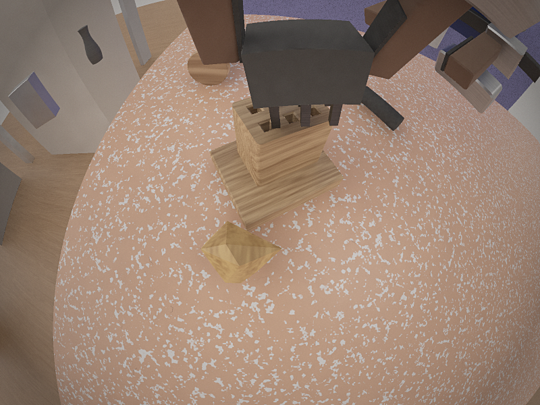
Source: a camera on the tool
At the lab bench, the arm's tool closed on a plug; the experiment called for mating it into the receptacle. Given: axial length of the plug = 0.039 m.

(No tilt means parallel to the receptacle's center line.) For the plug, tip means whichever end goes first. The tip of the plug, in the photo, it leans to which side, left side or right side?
right
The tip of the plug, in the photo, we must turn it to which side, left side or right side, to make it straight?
left
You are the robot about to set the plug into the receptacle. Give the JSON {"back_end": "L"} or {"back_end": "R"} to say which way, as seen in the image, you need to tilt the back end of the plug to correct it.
{"back_end": "R"}
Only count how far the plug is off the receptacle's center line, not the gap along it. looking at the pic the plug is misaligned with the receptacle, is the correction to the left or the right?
to the left
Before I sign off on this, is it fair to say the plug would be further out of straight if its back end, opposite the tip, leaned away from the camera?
No
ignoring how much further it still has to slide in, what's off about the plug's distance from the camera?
it's too close
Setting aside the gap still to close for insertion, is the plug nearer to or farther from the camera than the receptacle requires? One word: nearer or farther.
nearer
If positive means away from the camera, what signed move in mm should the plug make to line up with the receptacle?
+3.4 mm
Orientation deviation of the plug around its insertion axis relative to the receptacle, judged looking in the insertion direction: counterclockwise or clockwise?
clockwise
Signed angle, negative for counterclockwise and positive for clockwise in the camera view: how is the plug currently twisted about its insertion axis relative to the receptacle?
27.2°
